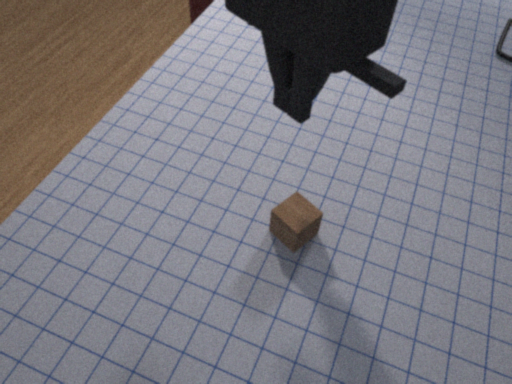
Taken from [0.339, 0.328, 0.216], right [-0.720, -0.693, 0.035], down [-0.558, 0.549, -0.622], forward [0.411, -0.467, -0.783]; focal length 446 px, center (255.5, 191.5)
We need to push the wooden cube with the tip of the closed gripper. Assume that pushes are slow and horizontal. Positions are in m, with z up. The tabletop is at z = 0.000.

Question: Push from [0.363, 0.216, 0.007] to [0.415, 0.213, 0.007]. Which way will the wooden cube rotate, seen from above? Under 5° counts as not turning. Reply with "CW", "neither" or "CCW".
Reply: CW
